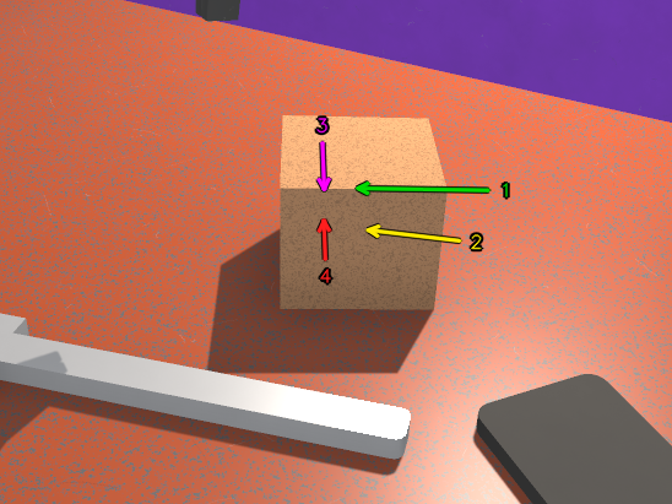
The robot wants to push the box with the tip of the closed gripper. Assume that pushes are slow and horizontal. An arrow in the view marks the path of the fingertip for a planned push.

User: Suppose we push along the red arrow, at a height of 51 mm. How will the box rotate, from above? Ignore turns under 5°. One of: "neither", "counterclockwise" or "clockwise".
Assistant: clockwise
